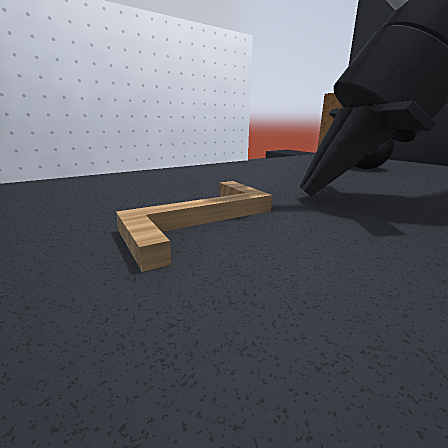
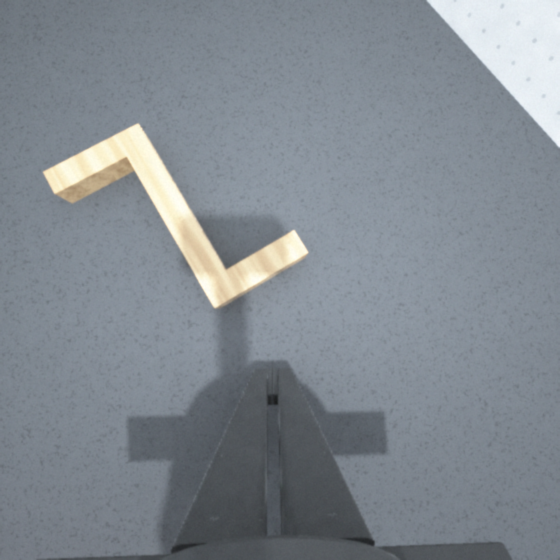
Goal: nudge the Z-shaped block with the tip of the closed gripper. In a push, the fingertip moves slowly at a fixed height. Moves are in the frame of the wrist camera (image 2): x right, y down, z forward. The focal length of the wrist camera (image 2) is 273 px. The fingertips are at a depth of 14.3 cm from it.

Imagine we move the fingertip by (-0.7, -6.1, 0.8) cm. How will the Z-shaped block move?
It slides, and turns counterclockwise by about 10° (seen from above).

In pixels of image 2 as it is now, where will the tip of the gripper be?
(260, 257)

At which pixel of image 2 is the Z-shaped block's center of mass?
(178, 216)

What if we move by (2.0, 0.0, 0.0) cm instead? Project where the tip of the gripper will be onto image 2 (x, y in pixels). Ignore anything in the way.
(310, 372)

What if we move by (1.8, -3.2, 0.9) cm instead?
(305, 310)

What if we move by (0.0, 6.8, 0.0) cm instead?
(272, 503)

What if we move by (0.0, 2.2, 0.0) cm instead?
(272, 415)

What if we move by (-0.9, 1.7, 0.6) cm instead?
(256, 399)
